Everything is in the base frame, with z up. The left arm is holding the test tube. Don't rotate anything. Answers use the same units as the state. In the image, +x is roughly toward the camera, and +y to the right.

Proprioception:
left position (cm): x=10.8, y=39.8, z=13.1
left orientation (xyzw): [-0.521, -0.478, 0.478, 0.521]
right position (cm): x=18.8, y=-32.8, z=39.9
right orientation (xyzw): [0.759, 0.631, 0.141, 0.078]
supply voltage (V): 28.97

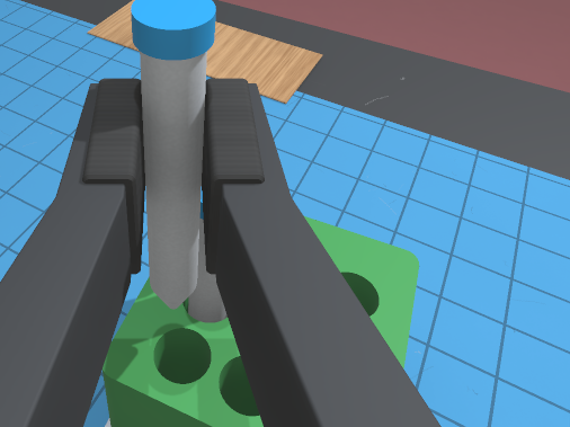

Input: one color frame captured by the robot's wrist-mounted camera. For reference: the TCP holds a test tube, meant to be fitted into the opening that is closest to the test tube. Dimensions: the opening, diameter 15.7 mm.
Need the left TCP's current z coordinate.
13.1 cm
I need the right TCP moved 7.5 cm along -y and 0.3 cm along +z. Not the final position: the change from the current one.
x=0.0, y=-7.5, z=0.3
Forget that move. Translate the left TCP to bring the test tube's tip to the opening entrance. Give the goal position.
x=11.3, y=40.0, z=11.5
